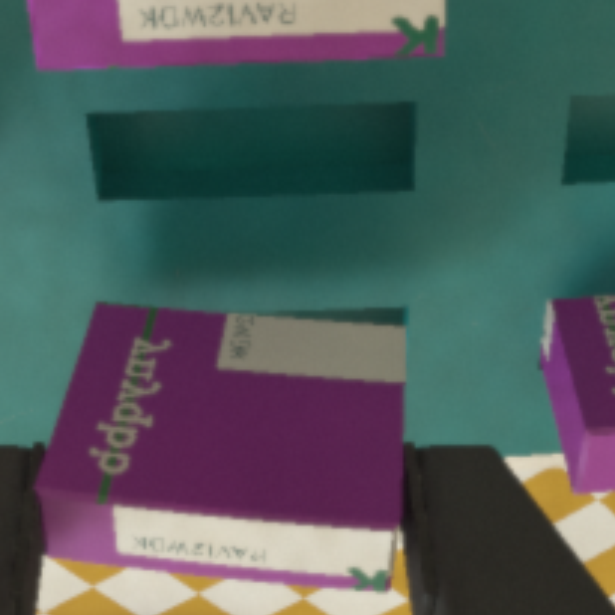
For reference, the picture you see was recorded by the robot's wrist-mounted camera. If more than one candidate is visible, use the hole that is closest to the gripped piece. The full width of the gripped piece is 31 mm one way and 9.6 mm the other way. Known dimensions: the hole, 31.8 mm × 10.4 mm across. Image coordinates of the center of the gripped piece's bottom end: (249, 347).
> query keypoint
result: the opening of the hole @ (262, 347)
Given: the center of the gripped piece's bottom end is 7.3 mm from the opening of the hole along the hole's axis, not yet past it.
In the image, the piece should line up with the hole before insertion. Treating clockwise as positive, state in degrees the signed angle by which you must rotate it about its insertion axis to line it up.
-3°

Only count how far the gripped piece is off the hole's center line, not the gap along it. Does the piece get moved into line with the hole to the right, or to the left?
right

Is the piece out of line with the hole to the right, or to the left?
left

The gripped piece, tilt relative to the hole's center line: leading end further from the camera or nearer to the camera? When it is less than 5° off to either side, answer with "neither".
neither

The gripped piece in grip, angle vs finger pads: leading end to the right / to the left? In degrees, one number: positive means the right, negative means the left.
8

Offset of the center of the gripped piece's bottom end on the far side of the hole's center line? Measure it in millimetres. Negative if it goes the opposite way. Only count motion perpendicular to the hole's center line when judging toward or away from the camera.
-6.6

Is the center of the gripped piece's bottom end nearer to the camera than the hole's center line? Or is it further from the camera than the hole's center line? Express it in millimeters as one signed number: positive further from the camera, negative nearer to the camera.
-6.6

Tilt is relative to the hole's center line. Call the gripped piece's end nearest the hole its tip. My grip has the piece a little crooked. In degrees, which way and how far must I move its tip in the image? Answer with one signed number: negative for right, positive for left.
6°

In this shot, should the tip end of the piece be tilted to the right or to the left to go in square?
It should be tilted to the left.

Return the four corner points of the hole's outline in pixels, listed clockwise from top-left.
(113, 314), (409, 306), (406, 376), (123, 384)

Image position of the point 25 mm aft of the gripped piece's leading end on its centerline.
(216, 536)

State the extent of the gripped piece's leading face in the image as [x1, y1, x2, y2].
[103, 302, 400, 388]

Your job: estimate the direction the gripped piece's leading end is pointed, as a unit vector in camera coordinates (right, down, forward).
[0.13, -0.50, 0.86]

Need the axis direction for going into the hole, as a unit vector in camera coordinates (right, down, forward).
[0.03, -0.50, 0.86]

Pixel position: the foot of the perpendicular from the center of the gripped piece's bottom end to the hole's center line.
(262, 393)

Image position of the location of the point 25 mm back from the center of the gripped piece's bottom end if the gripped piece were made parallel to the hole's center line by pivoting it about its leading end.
(246, 537)

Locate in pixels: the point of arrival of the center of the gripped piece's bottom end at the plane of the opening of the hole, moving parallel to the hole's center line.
(250, 301)
